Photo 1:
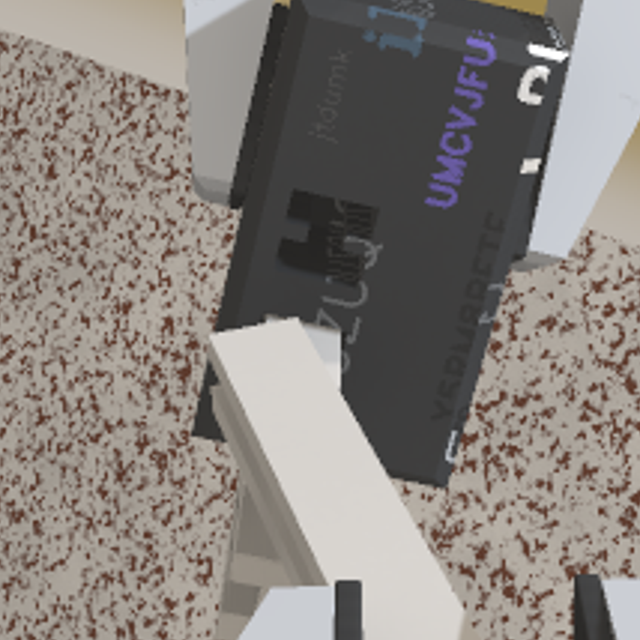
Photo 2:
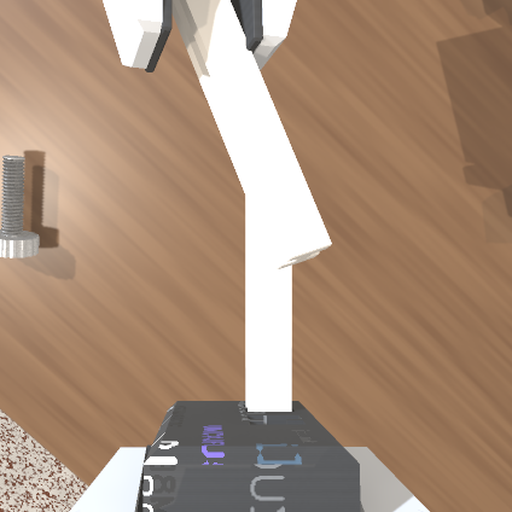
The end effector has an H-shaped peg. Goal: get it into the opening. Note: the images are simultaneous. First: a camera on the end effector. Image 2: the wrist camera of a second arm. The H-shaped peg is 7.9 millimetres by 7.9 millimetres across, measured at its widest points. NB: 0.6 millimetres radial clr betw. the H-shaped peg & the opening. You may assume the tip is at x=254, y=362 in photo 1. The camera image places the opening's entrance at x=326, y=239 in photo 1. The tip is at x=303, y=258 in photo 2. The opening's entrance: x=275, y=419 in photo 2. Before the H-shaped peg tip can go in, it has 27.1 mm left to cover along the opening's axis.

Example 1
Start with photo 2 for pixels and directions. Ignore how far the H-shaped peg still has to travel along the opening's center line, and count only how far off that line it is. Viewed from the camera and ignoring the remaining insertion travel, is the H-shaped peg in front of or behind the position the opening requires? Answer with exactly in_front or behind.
behind
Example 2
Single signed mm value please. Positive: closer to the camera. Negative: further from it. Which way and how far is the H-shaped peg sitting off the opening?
-3.4
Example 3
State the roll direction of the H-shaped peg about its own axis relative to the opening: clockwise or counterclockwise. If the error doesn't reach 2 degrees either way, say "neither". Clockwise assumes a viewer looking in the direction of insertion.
Counterclockwise
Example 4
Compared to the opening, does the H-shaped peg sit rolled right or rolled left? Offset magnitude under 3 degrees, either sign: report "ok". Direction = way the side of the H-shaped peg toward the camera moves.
Right
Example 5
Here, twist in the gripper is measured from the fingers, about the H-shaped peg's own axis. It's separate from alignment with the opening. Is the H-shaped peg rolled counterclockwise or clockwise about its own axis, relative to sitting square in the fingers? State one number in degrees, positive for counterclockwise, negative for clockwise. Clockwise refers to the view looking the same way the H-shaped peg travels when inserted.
-1.2
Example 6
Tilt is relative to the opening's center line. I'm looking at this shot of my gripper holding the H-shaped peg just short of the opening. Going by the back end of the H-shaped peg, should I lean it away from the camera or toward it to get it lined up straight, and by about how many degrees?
Toward the camera, 3.6°
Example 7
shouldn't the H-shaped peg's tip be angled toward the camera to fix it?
no
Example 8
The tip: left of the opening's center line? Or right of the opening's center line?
Right
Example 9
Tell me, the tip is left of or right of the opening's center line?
Right
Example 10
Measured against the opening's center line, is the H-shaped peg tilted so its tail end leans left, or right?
Left
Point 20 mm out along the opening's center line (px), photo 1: x=321, y=314
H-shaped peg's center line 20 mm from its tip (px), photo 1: x=326, y=504
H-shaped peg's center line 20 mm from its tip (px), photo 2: x=260, y=153
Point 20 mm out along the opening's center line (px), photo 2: x=274, y=298
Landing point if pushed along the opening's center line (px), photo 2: x=304, y=417
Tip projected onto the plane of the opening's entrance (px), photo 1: x=269, y=253
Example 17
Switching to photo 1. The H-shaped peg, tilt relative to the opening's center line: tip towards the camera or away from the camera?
Towards
